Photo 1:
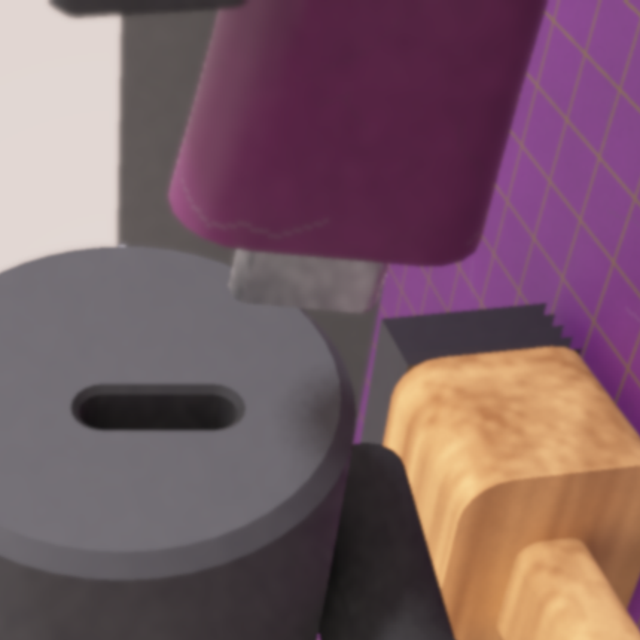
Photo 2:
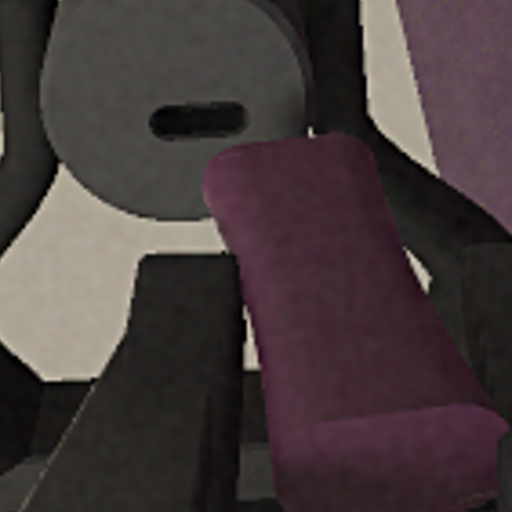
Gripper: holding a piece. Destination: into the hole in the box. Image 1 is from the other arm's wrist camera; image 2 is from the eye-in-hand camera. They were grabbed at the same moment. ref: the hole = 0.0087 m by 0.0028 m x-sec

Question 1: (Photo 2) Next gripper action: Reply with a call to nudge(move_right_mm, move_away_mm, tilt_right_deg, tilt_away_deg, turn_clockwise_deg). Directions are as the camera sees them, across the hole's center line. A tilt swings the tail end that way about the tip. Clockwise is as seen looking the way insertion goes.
nudge(-7.1, 0.5, -6, 0, 0)
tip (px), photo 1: [301, 297]
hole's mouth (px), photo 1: [158, 406]
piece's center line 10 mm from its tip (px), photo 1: [347, 129]
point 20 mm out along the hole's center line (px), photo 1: [167, 84]
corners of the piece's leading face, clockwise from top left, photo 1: [227, 280], [371, 293], [376, 315], [229, 302]
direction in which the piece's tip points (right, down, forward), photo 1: [-0.11, 0.73, 0.67]
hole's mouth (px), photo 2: [199, 121]
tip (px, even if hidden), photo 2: [278, 149]
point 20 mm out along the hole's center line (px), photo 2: [200, 232]
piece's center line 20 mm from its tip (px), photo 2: [323, 269]
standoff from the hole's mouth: 7.5 mm
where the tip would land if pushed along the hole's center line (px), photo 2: [274, 112]
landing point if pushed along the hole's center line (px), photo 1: [288, 401]
